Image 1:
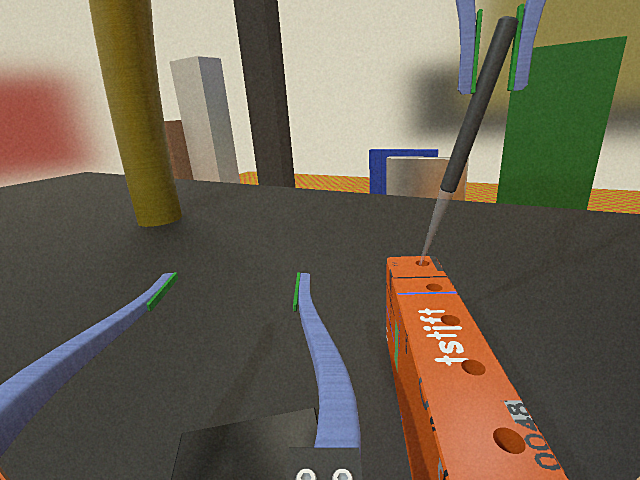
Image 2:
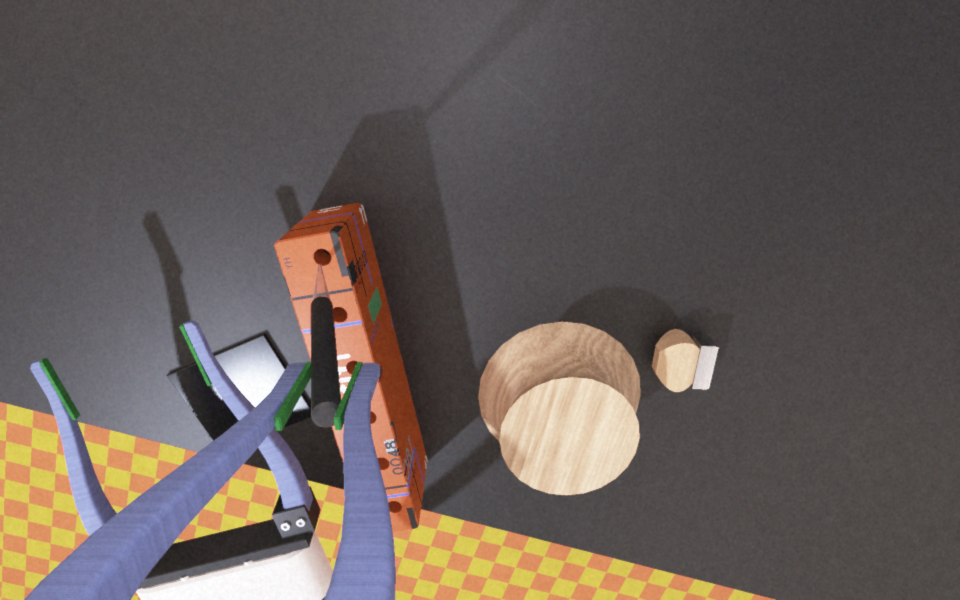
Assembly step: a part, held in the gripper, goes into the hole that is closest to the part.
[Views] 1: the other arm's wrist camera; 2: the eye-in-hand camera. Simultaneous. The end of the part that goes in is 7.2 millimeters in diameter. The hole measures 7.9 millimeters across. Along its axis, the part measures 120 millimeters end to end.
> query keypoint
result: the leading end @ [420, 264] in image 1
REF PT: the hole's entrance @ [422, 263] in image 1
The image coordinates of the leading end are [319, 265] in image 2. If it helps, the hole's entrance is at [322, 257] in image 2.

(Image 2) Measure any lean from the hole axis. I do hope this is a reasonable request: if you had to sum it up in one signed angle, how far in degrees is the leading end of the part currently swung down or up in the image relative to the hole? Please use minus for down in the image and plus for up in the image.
+2°
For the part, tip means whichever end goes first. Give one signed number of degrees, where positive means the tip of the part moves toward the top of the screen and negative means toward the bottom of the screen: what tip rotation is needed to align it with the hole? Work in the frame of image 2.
-2
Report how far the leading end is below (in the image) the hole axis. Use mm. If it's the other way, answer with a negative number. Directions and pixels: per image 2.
3.5
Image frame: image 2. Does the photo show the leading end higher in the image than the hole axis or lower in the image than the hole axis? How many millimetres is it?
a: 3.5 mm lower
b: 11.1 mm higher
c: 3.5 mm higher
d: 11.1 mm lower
a
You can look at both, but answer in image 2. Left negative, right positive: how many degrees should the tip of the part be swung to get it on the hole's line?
15°
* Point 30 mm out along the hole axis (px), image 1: [424, 213]
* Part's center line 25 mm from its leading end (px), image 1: [434, 225]
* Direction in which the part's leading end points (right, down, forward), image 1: [-0.17, 0.88, 0.45]
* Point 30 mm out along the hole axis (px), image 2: [303, 280]
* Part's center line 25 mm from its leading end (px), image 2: [320, 285]
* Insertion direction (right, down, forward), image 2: [0.00, -0.38, 0.93]
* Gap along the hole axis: 0.6 mm
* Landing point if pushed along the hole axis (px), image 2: [320, 264]
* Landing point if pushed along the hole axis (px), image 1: [420, 265]
